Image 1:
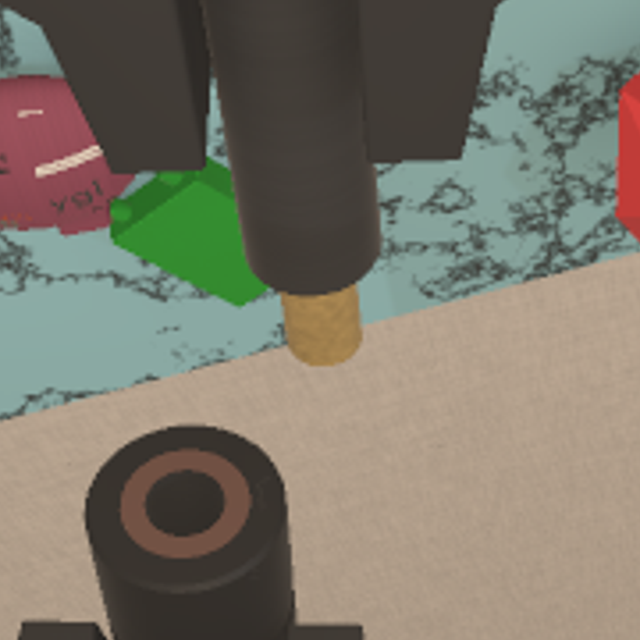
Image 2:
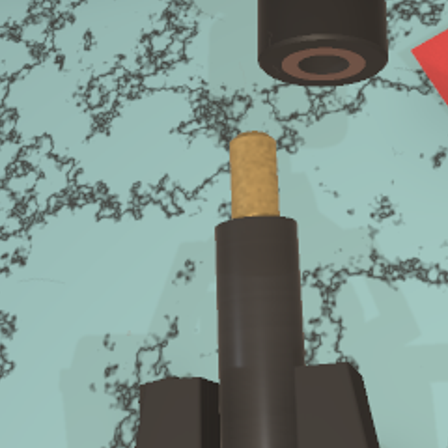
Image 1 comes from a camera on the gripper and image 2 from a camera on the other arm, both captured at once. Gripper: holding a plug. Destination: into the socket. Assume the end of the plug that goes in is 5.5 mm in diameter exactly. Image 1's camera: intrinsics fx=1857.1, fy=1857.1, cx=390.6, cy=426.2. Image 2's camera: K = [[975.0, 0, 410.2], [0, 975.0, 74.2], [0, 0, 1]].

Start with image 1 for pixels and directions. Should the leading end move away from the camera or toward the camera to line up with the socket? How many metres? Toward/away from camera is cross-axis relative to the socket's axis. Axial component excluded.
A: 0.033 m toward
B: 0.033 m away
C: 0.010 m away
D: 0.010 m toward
D

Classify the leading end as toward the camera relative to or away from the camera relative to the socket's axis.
Away

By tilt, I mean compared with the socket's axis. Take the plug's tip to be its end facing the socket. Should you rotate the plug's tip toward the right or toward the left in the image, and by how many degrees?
Toward the left, 3°

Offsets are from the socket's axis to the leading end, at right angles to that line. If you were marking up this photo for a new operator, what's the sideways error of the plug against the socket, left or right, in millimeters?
Right, 11 mm

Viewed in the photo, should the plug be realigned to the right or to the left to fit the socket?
Left
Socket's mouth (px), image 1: (185, 503)
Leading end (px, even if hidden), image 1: (325, 344)
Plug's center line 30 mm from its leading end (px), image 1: (286, 32)
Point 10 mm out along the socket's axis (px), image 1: (171, 419)
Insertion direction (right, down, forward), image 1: [0.00, 0.59, 0.81]
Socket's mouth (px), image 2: (323, 64)
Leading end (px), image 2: (252, 136)
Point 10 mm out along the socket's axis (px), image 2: (325, 150)
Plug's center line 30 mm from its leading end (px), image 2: (263, 397)
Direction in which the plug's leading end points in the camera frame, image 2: [-0.10, -0.92, 0.38]
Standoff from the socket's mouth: 0.004 m
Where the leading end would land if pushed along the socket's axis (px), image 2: (252, 104)
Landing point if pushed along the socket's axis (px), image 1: (327, 378)
